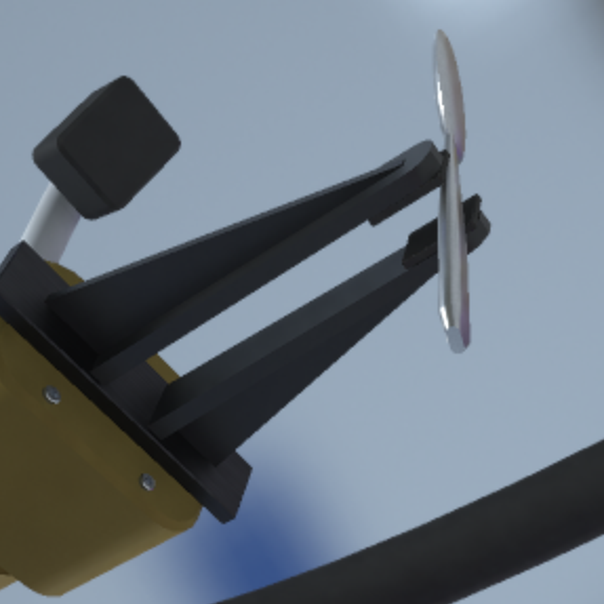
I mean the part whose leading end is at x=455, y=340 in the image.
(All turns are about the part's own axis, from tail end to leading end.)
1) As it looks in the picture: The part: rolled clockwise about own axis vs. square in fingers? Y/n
Yes
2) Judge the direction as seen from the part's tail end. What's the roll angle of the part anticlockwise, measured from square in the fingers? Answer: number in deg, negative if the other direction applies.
23
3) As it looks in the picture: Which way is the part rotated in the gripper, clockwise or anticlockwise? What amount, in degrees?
23° clockwise
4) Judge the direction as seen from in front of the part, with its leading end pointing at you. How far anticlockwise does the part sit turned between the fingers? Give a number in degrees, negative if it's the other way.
-23
